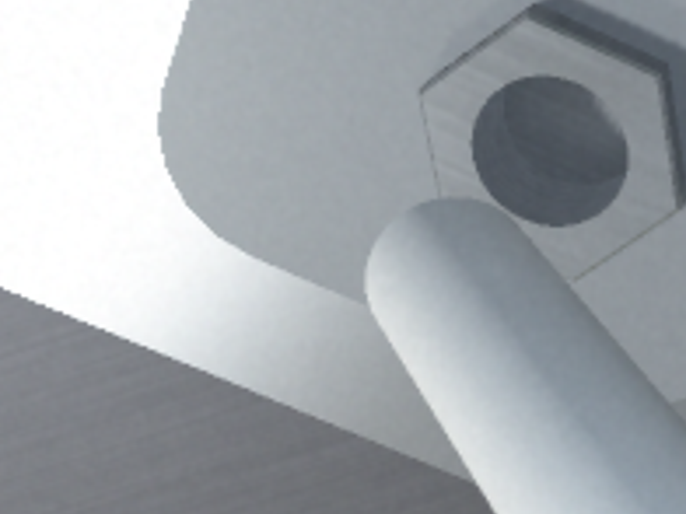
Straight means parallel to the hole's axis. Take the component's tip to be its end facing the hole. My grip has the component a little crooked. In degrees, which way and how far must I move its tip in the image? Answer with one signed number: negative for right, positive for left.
-27°

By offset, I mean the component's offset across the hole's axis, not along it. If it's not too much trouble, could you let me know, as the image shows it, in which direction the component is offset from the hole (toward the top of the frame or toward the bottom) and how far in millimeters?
Toward the top of the frame, 0.7 mm

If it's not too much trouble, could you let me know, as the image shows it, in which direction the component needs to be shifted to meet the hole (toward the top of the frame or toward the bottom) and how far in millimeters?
Toward the bottom of the frame, 0.7 mm
